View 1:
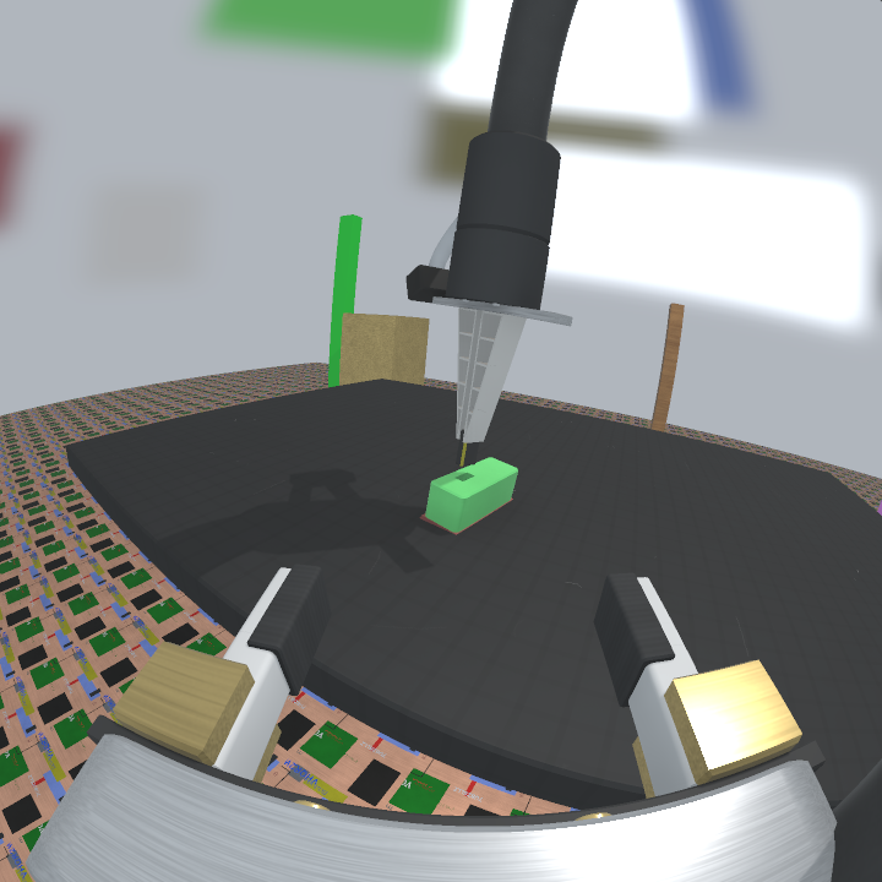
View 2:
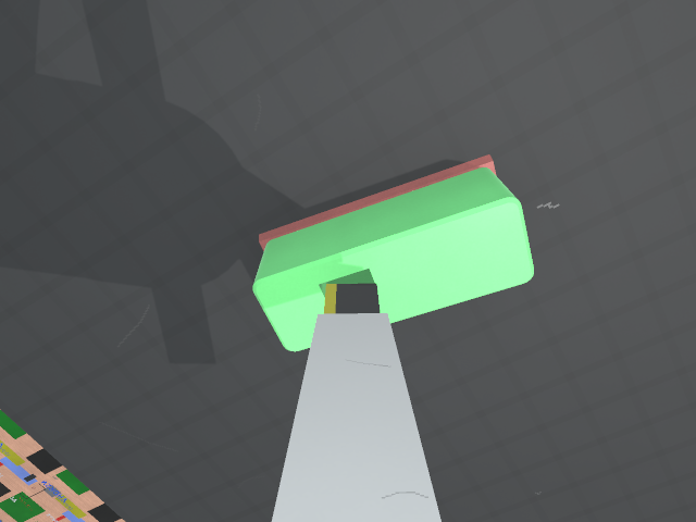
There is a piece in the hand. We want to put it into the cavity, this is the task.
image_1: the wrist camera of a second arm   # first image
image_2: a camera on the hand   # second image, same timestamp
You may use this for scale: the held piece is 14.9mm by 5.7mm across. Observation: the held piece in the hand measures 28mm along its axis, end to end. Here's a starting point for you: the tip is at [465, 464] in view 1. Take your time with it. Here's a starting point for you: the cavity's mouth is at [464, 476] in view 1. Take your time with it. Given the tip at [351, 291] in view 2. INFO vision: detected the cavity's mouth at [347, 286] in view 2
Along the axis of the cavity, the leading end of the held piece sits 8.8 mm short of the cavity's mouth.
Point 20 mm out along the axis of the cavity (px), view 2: [348, 323]
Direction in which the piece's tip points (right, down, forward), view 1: [-0.14, 0.94, 0.32]
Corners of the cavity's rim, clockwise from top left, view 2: [318, 284], [369, 268], [376, 287], [327, 303]
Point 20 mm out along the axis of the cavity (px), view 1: [469, 453]
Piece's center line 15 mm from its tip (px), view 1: [468, 446]
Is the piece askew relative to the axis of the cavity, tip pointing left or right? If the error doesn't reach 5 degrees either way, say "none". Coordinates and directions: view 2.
none
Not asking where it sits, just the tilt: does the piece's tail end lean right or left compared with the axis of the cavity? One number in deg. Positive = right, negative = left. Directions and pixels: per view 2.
-1
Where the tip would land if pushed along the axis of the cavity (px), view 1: [463, 474]
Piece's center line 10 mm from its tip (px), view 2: [351, 309]
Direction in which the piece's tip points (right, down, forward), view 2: [0.00, -0.45, 0.89]
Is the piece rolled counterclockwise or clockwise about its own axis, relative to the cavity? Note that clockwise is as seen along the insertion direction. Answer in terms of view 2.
Clockwise
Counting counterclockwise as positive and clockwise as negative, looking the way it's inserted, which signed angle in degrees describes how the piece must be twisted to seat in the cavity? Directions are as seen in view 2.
19°
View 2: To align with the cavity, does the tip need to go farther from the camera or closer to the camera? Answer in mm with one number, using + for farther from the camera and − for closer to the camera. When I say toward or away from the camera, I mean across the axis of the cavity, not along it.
3.7
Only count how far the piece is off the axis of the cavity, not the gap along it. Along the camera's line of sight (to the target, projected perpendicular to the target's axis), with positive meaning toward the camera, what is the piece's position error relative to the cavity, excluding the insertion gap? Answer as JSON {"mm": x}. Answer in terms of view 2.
{"mm": 3.7}
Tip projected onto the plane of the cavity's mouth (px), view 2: [351, 276]
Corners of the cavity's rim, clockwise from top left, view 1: [454, 477], [467, 472], [475, 476], [462, 481]
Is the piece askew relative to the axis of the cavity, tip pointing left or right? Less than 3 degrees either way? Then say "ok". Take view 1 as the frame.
ok
